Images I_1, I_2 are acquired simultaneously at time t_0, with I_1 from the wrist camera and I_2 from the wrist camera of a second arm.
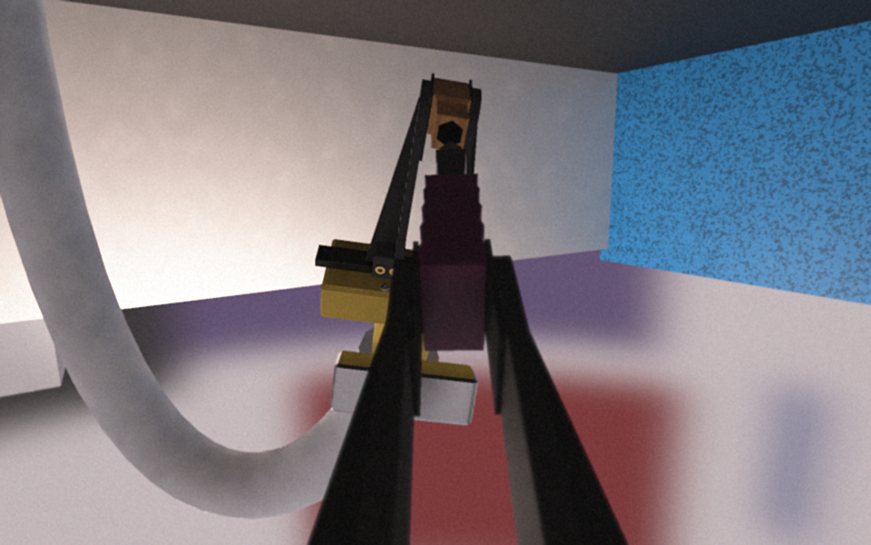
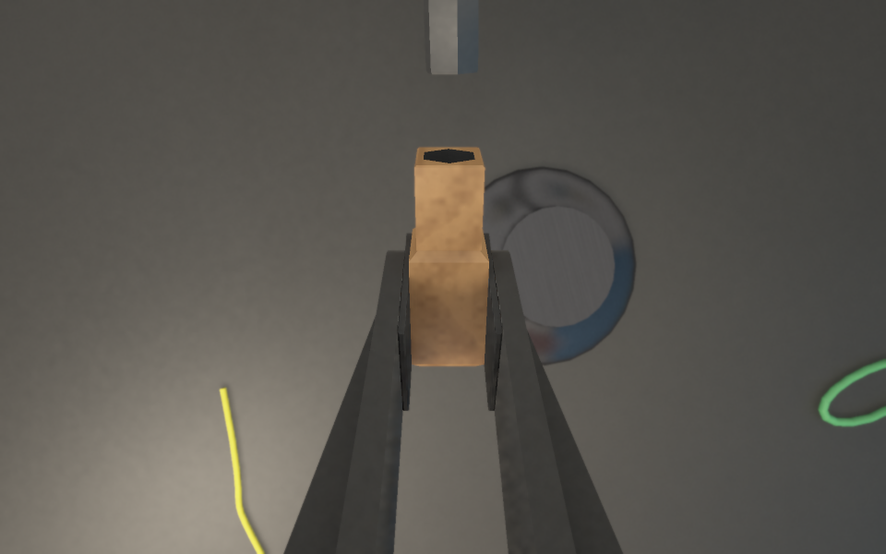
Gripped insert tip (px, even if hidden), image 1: [450, 153]
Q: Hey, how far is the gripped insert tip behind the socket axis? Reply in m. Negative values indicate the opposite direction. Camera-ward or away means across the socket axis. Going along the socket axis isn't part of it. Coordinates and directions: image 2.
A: -0.0015
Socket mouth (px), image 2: [449, 155]
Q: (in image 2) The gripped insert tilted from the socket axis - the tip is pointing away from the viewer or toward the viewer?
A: Toward
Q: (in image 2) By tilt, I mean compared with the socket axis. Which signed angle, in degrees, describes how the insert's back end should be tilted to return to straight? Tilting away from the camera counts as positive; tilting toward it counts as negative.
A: -2°
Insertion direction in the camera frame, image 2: [0.00, 0.89, 0.46]
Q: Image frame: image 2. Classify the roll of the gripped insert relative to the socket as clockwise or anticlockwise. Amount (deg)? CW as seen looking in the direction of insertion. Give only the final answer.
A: 11° anticlockwise
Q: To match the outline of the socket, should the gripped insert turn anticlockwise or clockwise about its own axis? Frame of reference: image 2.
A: Clockwise
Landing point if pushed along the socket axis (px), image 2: [450, 157]
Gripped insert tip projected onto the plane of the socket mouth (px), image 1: [449, 137]
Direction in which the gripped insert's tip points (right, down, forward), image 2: [0.03, 0.90, 0.43]
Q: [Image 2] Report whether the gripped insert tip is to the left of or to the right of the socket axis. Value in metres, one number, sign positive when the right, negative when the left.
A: 0.0004
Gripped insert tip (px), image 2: [451, 72]
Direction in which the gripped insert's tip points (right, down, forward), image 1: [0.03, -0.56, 0.83]
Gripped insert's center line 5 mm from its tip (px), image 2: [451, 42]
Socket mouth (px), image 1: [449, 134]
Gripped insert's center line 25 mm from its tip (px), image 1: [451, 180]
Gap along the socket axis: 0.0155 m
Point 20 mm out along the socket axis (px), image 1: [451, 154]
